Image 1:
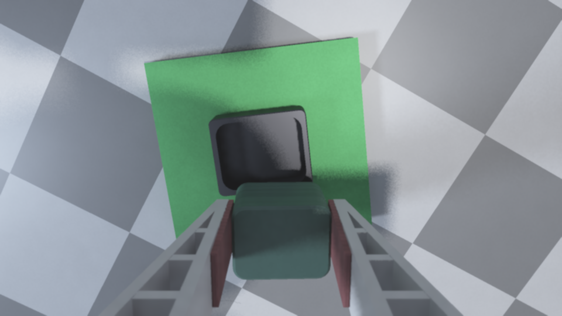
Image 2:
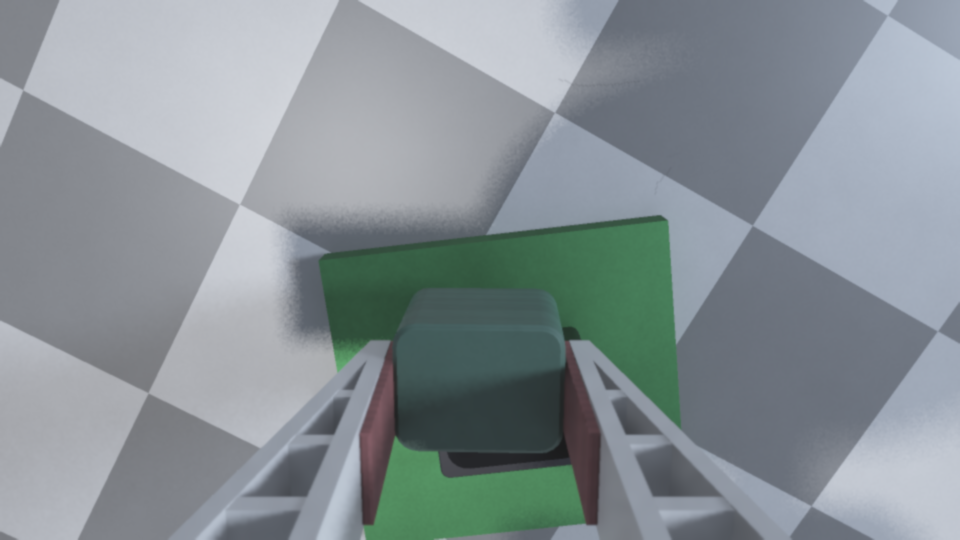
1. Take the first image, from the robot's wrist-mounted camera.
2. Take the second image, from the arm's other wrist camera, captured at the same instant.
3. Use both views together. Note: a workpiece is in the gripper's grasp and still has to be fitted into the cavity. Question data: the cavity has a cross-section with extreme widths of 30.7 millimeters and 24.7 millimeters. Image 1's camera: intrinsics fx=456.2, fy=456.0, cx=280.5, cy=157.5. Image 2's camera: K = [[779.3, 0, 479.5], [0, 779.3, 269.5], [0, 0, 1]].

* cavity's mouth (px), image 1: (261, 154)
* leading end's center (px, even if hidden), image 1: (279, 213)
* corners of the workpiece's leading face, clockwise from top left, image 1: (238, 184), (319, 183), (318, 242), (240, 243)
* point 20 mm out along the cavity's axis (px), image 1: (258, 168)
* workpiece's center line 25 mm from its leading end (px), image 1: (281, 243)
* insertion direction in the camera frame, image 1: [0.00, -0.23, 0.97]
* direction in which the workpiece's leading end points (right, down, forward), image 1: [-0.04, -0.23, 0.97]
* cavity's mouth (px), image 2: (511, 412)
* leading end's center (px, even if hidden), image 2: (483, 343)
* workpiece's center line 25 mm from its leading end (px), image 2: (478, 390)
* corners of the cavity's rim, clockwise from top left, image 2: (434, 367), (576, 351), (586, 456), (449, 471)
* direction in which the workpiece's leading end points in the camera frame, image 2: [0.04, -0.23, 0.97]
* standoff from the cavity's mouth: 9.3 mm
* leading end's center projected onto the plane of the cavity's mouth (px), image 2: (482, 328)
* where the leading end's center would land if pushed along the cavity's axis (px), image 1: (279, 204)

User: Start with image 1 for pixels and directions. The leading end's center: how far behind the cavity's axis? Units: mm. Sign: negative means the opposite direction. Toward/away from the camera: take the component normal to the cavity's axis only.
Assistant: 18.6

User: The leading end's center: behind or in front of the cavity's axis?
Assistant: behind

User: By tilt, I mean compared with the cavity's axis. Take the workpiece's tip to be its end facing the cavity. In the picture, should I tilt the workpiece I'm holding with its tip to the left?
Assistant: No

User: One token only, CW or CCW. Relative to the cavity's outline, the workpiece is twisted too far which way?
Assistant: CW

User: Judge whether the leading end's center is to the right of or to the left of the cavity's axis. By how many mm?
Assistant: right, 7.9 mm

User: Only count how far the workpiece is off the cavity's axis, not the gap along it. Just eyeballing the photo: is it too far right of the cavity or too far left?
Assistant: It's too far right.

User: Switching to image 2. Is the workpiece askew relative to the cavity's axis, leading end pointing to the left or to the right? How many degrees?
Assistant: right, 2°

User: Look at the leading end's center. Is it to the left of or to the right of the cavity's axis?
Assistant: left
